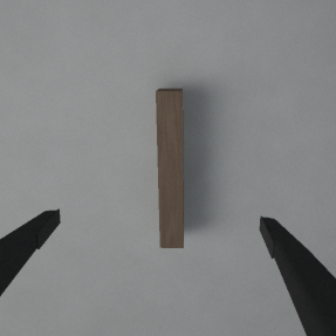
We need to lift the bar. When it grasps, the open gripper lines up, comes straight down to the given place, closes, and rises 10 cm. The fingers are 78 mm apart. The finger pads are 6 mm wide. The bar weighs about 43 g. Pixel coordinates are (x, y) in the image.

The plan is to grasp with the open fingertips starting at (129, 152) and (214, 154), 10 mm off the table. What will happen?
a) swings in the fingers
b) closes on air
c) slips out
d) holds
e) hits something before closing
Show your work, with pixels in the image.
Way in: clear.
The fingers overlap it by 12 mm from their tips.
Width at the pads: 21 mm
Once gripped, the pads press on it head-on.
Weight: about 43 g
Center of mass: (171, 169), 15 mm horizontally from the middle of where it's gripped
The pads can hold that.
Answer: d
